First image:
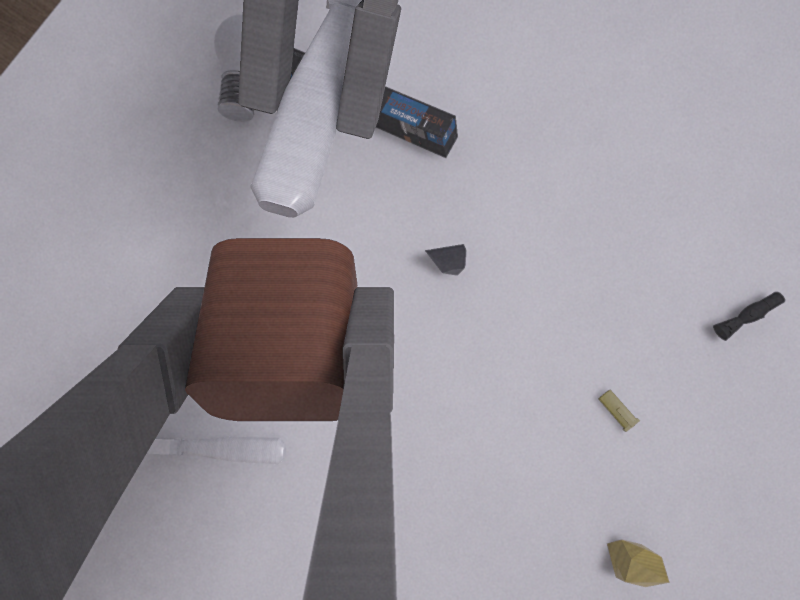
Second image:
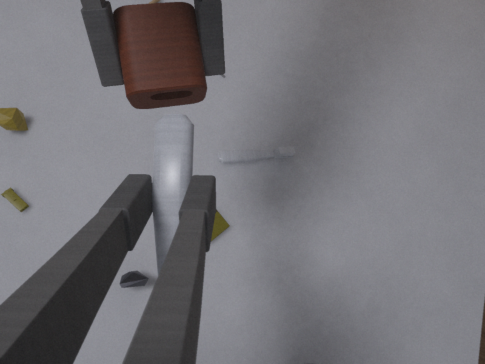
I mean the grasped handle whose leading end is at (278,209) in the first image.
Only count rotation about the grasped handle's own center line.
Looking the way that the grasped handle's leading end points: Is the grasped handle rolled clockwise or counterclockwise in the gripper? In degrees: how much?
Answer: counterclockwise, 3°
